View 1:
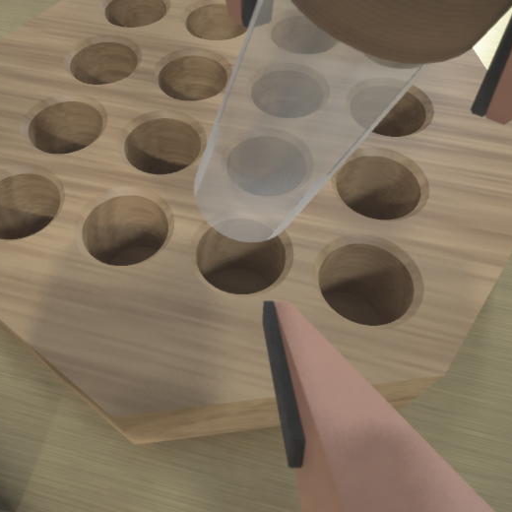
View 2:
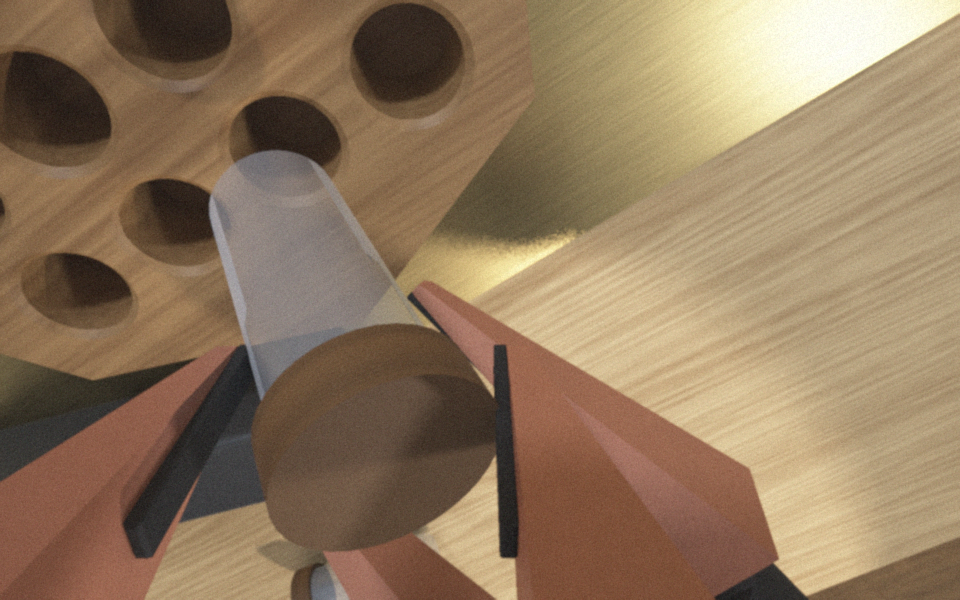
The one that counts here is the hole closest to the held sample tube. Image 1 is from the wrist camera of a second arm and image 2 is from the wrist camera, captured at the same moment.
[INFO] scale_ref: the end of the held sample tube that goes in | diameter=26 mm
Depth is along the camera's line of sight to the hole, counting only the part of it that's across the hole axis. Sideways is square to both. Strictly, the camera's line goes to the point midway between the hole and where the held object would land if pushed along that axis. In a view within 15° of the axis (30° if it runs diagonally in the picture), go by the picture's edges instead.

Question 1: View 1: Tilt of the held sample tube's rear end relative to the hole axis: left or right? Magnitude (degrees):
Right, 14°
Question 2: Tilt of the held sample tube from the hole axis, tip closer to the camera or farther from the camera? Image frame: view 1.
Farther
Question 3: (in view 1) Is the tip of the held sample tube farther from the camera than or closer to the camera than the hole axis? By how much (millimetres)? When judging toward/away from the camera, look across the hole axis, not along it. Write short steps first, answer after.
View 1: tip at [244, 195], hole at [240, 251]
View 2: tip at [275, 207], hole at [285, 152]
Let g be the gap along the axis, d the offset away from view 1's camera, and s the offset to the right in view 1
s ≈ 0.0 mm
In view 1 it looks 13.9 mm out along the axis: 0.54 g + 0.84 d = 13.9
In view 2 it looks 11.5 mm out along the axis: 0.45 g - 0.43 d - 0.78 s = 11.5
Solving: g = 25.6 mm, d = 0.1 mm
Answer: Farther, 0.1 mm
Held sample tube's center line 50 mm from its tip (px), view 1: [334, 43]
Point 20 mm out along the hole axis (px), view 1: [244, 209]
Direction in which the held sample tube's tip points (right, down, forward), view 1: [-0.20, 0.32, 0.93]
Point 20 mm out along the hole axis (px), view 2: [277, 193]
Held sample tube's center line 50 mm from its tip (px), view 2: [341, 353]
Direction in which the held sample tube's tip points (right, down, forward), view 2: [-0.44, -0.56, 0.70]
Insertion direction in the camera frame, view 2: [-0.16, -0.63, 0.76]
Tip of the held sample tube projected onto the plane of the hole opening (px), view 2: [285, 152]
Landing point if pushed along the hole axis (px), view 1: [240, 251]
